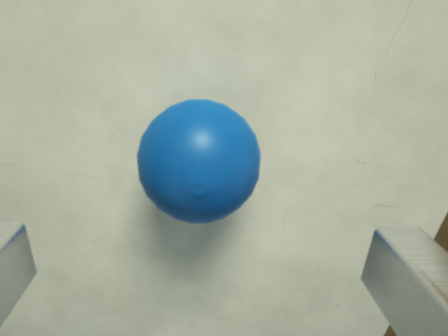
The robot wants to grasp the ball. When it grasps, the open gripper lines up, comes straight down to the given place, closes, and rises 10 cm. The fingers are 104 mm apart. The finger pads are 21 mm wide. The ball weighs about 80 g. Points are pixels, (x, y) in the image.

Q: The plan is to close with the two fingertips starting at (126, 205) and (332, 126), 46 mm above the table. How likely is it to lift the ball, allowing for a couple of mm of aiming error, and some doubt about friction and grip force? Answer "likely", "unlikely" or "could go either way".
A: could go either way
